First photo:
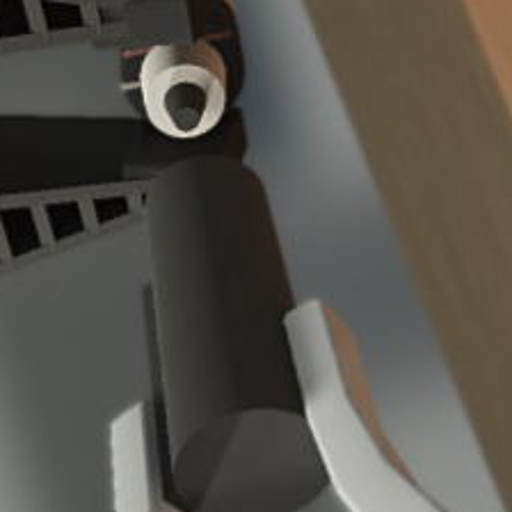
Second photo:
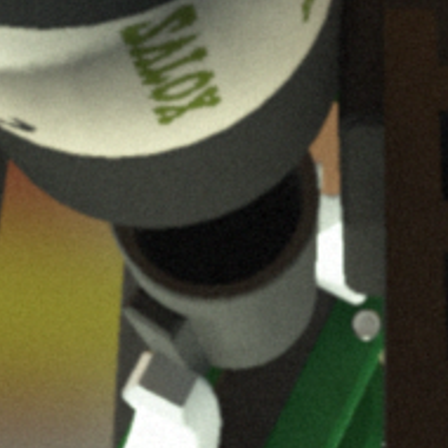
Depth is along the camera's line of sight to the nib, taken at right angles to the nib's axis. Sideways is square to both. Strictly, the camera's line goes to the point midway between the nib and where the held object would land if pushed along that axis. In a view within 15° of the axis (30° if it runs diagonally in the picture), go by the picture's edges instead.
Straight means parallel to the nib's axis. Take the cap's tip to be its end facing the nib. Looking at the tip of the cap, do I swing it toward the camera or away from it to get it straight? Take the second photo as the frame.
Away

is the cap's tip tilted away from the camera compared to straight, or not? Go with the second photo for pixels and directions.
no

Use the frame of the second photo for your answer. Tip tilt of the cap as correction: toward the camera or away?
As correction, the tip should be tilted 3° away from the camera.

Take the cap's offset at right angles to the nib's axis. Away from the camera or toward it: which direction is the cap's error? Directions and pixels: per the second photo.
Away from the camera.

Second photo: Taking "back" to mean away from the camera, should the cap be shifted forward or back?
forward
